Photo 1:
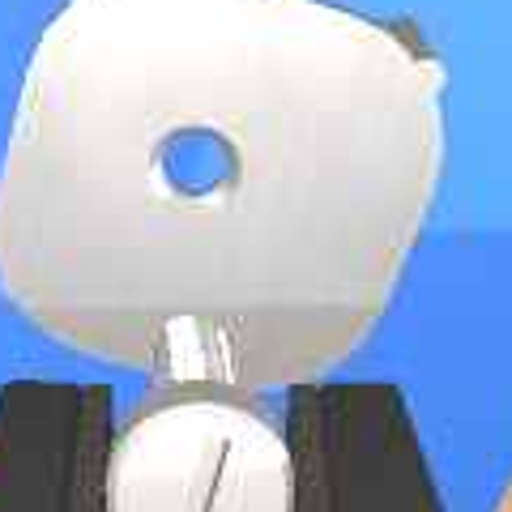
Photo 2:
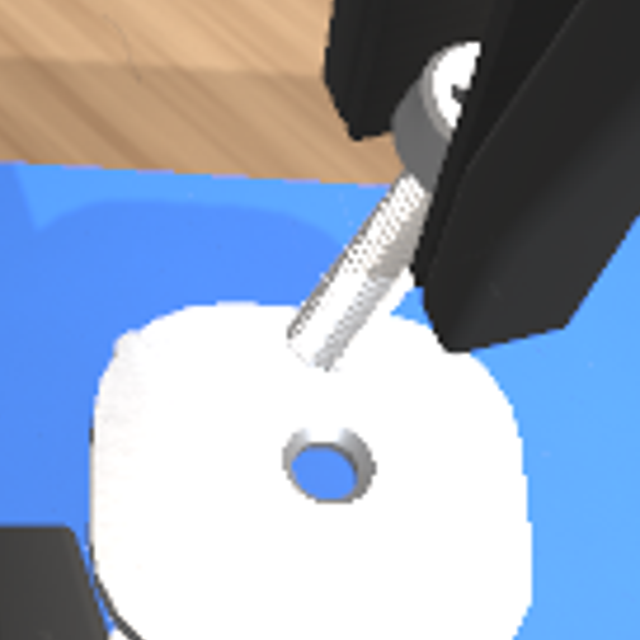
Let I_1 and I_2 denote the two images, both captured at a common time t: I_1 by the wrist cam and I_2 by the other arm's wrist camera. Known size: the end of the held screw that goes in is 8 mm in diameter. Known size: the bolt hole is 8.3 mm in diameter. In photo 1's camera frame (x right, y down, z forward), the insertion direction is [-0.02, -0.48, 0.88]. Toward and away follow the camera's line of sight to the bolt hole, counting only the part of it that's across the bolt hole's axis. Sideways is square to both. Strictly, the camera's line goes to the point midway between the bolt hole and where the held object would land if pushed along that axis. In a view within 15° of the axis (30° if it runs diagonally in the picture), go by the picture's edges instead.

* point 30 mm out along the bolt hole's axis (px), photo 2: (391, 335)
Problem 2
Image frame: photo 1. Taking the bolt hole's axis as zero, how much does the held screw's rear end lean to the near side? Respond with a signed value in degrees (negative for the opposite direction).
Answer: 11
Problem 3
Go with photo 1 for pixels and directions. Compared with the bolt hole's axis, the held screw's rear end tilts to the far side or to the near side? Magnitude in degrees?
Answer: near side, 11°
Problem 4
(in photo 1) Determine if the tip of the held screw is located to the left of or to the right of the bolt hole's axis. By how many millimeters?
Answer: left, 0.6 mm
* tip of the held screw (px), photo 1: (190, 347)
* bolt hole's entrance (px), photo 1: (194, 170)
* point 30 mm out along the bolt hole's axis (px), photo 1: (195, 275)
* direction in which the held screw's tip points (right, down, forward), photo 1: [-0.05, -0.30, 0.95]
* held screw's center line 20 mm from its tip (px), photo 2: (404, 233)
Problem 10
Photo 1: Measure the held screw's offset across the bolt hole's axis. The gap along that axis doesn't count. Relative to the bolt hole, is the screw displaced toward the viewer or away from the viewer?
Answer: Away from the viewer
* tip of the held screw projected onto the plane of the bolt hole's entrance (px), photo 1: (189, 231)
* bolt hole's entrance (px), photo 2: (328, 463)
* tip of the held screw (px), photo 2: (319, 342)
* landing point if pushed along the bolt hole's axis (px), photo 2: (264, 472)
